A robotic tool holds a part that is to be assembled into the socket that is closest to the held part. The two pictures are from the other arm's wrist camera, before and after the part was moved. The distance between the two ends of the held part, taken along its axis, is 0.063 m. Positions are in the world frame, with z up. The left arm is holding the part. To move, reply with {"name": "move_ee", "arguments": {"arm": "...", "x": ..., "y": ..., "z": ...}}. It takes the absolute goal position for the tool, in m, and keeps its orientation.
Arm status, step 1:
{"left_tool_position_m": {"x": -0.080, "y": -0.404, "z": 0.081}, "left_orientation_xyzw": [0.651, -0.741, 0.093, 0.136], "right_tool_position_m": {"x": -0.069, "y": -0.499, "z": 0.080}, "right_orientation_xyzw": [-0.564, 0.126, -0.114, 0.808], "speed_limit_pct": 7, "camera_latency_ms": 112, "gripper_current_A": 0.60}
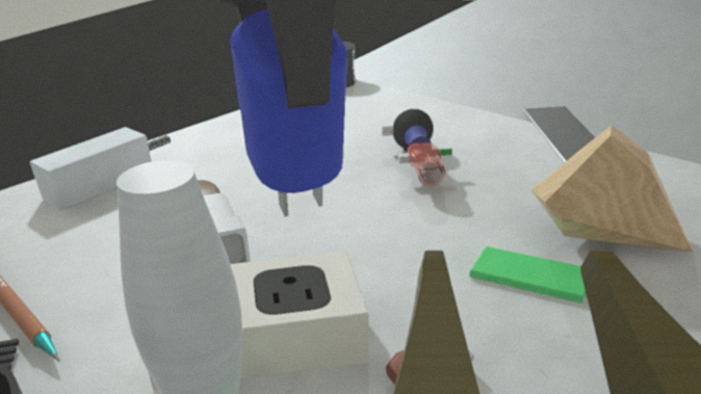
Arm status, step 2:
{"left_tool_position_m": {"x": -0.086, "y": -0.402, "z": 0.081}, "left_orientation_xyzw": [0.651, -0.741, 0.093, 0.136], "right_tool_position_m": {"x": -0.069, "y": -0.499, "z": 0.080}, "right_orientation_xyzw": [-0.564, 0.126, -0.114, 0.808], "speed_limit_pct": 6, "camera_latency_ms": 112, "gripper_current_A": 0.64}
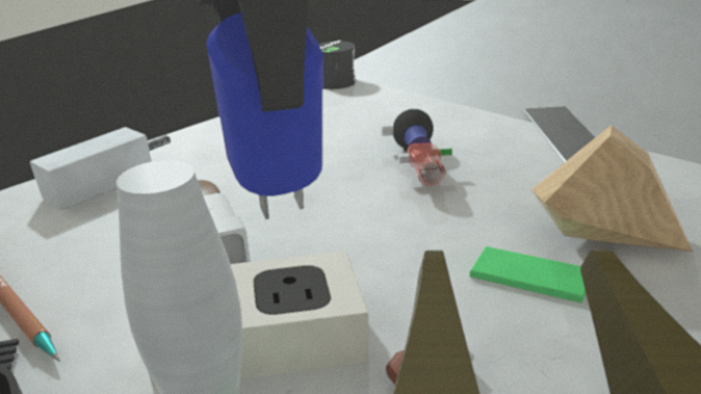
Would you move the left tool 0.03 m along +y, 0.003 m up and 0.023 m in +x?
{"name": "move_ee", "arguments": {"arm": "left", "x": -0.063, "y": -0.372, "z": 0.084}}
